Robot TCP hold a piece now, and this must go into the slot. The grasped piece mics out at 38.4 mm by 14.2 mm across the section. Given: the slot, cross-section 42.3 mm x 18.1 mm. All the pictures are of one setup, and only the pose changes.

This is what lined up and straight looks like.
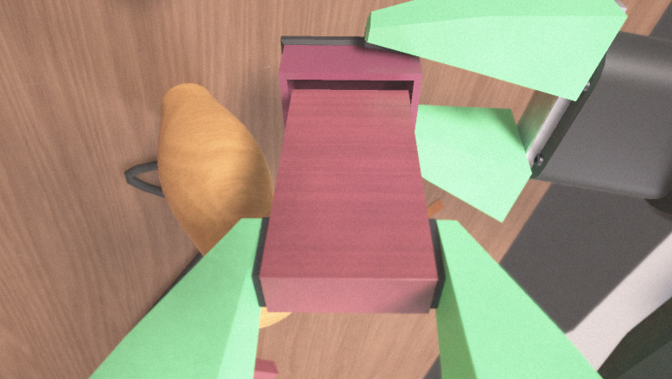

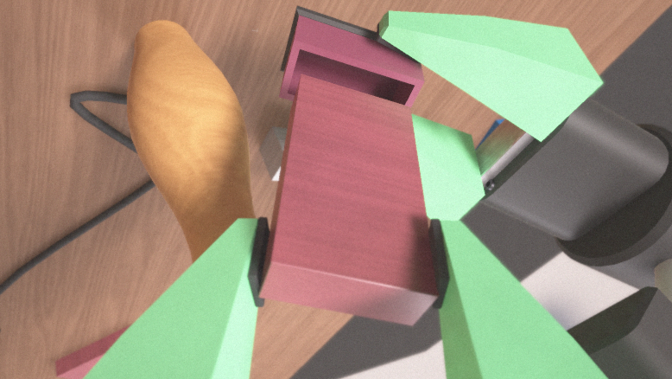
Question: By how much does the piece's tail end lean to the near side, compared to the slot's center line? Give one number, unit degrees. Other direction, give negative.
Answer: 0
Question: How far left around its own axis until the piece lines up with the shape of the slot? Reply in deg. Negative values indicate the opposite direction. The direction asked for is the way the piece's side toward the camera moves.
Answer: 0
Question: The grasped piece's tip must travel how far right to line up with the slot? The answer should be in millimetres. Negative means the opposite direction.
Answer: 0.0
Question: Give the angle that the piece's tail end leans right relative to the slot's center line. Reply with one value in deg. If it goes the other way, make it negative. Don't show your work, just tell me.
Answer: 0
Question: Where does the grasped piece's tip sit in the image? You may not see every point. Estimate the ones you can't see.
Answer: (350, 107)
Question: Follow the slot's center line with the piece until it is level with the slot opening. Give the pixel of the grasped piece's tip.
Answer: (350, 89)
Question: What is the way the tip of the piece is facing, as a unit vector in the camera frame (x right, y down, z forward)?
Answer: [0.01, -0.71, 0.70]

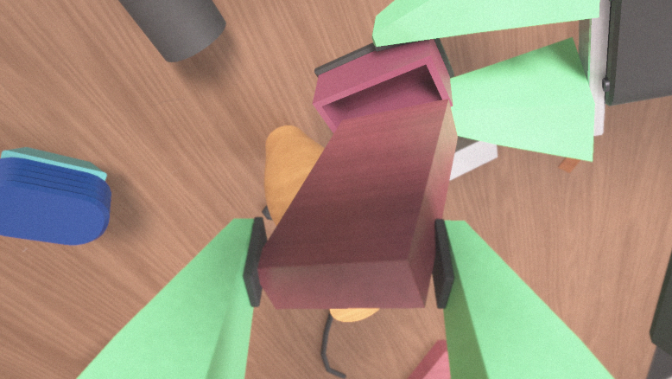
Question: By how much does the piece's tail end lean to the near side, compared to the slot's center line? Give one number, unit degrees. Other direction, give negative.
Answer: +11
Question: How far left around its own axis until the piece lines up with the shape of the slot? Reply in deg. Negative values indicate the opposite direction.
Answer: +6
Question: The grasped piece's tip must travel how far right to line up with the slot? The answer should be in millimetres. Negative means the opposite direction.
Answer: -6.3
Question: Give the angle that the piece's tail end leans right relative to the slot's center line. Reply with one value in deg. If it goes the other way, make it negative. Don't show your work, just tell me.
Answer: -11
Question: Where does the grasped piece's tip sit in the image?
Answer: (398, 127)
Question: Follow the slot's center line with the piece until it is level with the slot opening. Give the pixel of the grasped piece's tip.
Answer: (398, 100)
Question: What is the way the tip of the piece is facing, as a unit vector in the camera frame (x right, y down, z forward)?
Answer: [0.28, -0.59, 0.76]

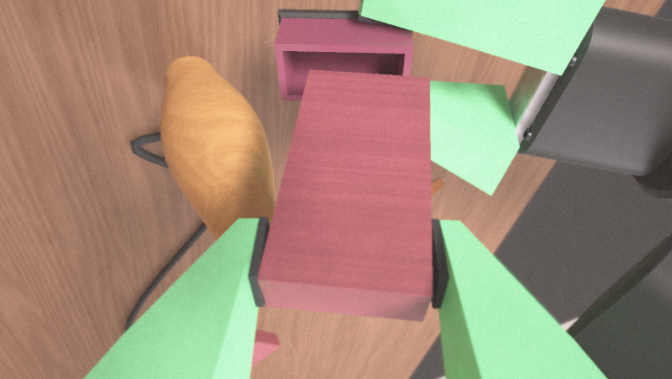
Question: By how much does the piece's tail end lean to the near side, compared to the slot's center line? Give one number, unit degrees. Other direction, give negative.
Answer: -5
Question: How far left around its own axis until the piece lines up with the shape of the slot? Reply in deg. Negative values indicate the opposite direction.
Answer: 0
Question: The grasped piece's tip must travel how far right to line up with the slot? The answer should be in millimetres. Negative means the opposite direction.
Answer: -8.7
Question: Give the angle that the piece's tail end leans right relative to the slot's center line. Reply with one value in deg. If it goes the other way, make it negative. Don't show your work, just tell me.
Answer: -4
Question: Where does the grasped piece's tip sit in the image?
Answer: (368, 90)
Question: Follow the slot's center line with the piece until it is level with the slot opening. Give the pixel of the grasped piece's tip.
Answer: (368, 66)
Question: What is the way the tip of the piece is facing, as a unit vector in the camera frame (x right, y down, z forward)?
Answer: [0.10, -0.79, 0.60]

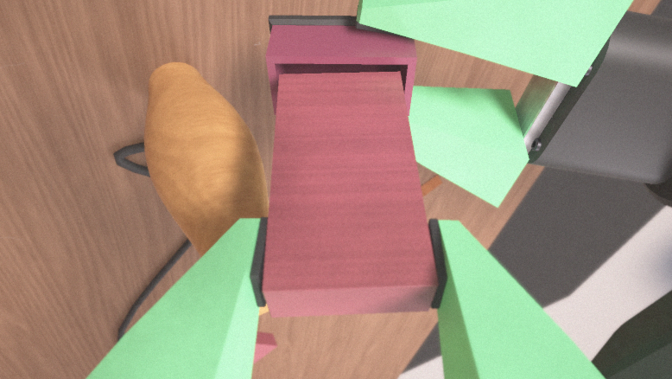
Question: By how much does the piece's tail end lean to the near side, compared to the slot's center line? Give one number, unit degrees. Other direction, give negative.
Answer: -3
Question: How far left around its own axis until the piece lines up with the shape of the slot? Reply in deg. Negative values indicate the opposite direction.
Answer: 0
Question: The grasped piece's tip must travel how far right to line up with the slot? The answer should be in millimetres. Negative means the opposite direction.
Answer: +0.4
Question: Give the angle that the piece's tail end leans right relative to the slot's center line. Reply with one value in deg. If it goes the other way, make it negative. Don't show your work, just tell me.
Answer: +3
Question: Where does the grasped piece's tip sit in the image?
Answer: (340, 90)
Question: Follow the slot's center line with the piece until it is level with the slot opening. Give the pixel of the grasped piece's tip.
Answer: (340, 87)
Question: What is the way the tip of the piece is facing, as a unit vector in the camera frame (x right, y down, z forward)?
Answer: [-0.04, -0.79, 0.61]

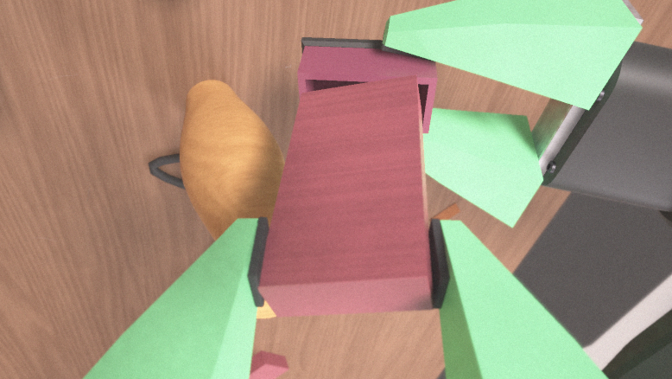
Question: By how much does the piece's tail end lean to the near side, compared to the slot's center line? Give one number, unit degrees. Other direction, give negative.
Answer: -3
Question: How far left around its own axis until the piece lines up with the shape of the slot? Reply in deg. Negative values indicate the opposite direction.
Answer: -13
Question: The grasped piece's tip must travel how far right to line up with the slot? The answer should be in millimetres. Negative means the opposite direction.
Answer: +1.4
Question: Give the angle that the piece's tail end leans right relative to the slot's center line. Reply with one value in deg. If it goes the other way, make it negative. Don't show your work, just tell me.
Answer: 0
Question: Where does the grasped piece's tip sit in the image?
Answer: (361, 101)
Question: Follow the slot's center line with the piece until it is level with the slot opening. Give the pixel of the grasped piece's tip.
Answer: (362, 90)
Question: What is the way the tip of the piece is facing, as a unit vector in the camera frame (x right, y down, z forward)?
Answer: [0.07, -0.74, 0.67]

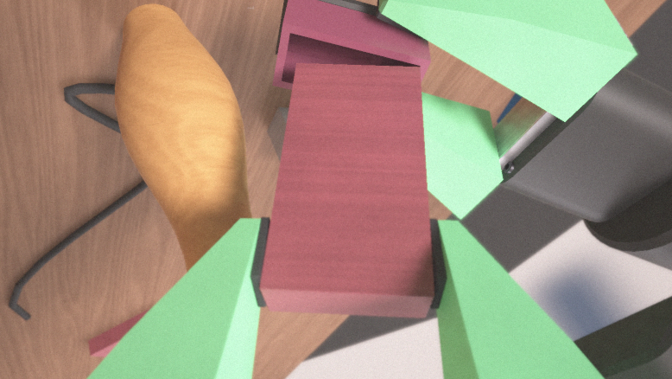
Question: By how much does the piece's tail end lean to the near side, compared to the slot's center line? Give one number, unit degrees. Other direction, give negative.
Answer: -6
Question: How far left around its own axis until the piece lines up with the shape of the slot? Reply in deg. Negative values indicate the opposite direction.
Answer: -15
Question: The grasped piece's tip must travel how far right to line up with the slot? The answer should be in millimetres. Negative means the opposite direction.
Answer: -2.7
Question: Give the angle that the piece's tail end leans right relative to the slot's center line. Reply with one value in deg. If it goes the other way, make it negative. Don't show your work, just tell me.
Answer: -1
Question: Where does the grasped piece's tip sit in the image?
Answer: (357, 82)
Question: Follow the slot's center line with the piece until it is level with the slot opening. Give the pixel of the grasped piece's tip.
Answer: (357, 76)
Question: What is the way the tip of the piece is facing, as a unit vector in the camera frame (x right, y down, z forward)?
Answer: [0.05, -0.83, 0.55]

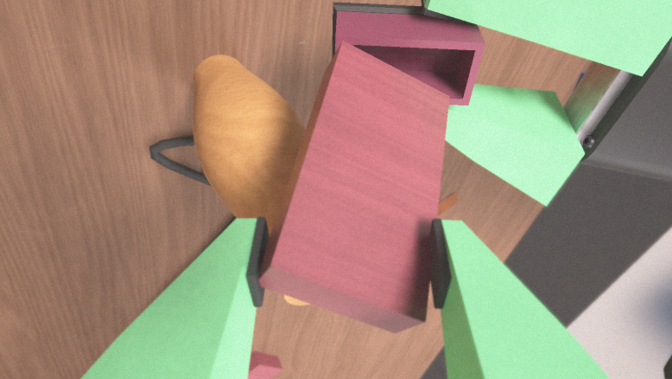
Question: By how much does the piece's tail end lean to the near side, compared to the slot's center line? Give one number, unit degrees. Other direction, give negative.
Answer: -10
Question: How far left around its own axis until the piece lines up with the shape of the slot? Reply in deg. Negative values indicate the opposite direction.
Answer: +24
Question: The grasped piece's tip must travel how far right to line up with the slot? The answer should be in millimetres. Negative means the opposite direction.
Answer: +6.5
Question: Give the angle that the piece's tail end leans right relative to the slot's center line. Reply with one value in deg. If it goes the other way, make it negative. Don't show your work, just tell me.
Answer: -13
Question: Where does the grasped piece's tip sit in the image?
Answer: (387, 83)
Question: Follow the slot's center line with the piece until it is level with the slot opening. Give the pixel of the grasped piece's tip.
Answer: (386, 72)
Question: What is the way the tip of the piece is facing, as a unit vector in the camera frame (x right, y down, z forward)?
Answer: [0.20, -0.82, 0.54]
